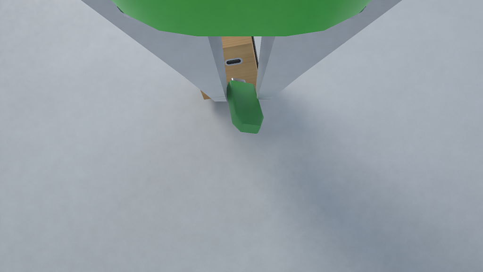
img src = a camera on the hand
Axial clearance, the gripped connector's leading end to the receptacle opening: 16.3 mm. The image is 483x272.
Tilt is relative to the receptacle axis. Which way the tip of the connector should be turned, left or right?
It should be turned to the right.
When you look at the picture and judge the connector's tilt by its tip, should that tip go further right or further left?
The tip should go further right.
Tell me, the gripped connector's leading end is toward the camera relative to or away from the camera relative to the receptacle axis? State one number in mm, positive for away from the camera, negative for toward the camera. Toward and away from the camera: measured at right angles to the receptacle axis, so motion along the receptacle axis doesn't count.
-0.4
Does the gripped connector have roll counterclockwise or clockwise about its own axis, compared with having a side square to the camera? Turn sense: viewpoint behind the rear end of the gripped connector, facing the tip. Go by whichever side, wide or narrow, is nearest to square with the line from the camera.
clockwise
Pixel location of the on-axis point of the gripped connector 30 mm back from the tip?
(246, 115)
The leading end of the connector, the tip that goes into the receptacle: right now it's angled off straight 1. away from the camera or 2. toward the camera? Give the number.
1
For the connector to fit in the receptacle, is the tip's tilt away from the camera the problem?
Yes
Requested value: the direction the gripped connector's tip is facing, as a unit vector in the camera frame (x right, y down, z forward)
[-0.15, -0.70, 0.70]
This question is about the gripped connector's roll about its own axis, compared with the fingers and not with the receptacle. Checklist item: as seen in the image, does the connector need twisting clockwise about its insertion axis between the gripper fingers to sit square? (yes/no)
No
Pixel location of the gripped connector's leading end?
(238, 80)
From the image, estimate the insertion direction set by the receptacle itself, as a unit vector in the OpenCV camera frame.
[-0.04, -0.79, 0.61]
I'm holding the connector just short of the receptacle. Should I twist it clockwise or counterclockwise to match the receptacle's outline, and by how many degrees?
Counterclockwise, 29 degrees.
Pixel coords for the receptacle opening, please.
(233, 61)
